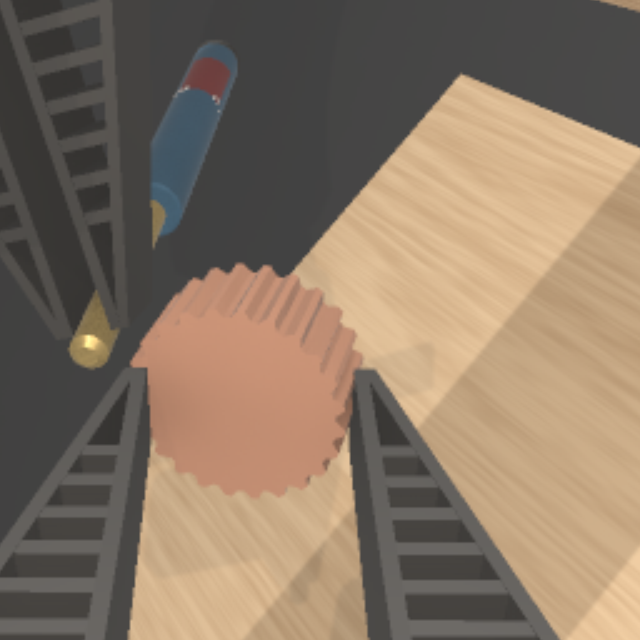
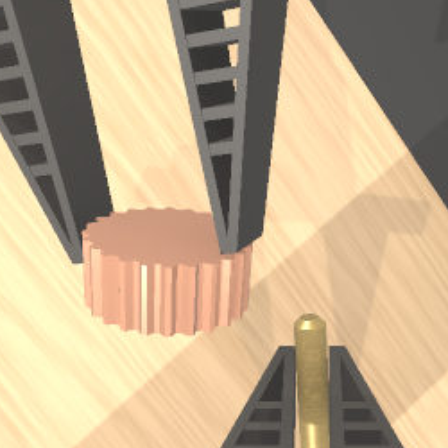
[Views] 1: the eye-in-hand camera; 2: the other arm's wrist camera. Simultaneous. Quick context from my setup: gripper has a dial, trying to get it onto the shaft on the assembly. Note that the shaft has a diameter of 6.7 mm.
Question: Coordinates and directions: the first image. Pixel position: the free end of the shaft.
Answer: [86, 356]
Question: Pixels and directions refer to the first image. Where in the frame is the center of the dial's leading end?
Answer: [259, 358]
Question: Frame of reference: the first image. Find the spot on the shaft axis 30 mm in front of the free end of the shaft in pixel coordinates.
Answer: [34, 475]
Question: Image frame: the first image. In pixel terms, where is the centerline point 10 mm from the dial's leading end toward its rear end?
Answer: [242, 393]
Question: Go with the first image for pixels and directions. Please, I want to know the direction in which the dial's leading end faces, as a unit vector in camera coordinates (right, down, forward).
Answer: [0.27, -0.50, 0.82]
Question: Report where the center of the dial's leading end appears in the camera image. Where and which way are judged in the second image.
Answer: [168, 298]
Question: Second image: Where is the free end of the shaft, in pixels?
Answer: [309, 317]
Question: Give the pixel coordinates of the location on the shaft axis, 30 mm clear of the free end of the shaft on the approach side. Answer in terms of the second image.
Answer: [302, 168]
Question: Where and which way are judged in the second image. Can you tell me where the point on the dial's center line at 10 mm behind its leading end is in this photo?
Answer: [169, 253]
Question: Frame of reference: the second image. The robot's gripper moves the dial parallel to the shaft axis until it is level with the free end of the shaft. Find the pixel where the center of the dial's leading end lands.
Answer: [170, 314]
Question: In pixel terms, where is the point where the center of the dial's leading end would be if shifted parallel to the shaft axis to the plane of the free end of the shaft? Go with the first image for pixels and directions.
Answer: [262, 346]
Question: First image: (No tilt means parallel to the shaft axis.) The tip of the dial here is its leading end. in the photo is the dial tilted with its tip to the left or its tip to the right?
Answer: right
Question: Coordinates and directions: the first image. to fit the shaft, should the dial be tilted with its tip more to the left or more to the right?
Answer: left
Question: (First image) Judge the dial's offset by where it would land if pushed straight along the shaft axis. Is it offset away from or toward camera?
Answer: Toward
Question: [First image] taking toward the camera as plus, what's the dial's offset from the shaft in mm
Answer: +12.6 mm
